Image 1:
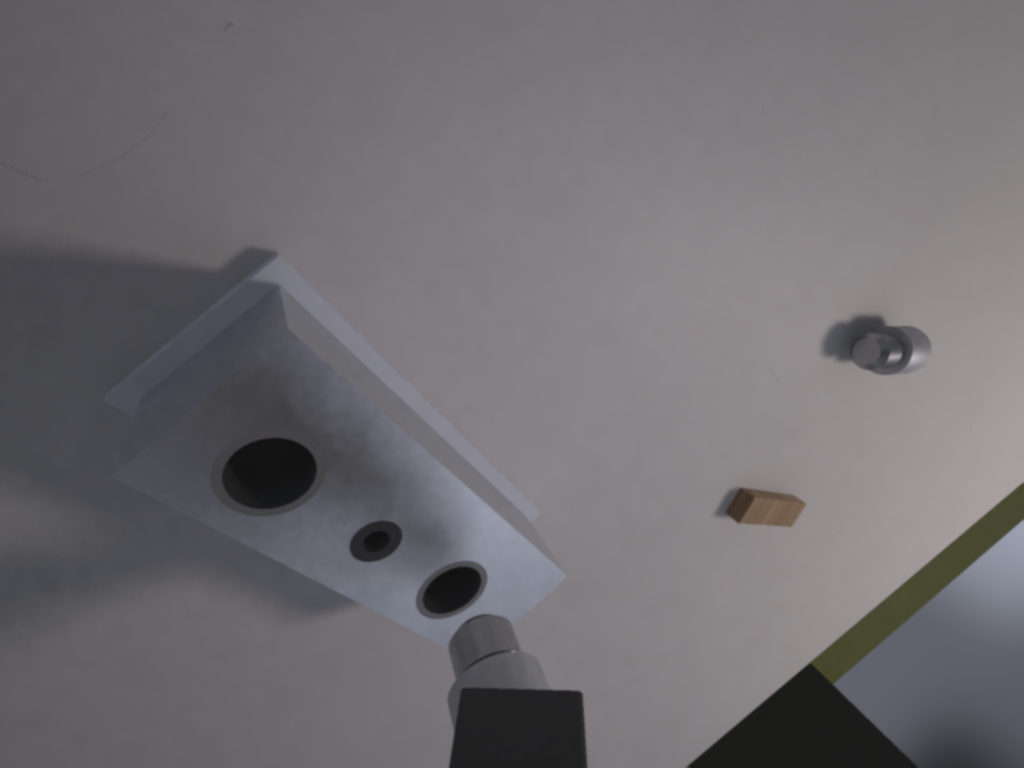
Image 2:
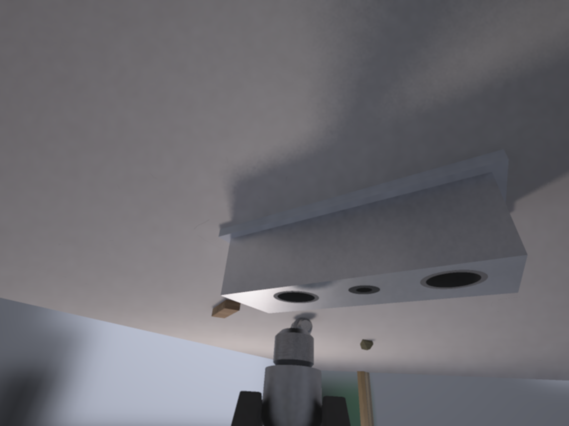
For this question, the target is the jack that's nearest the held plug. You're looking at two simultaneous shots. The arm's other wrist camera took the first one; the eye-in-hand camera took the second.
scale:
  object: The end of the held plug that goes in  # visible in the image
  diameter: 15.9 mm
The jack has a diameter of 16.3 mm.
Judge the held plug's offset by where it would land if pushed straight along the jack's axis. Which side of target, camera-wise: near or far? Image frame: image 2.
Far.
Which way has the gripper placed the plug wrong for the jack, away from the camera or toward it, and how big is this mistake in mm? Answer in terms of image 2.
Away from the camera, 1.8 mm.
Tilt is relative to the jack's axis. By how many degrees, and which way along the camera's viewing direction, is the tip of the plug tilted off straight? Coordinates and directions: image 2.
6° away from the camera
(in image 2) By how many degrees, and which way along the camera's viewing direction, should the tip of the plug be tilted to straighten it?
6° toward the camera
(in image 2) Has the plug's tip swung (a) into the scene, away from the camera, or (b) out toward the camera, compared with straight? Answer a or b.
a
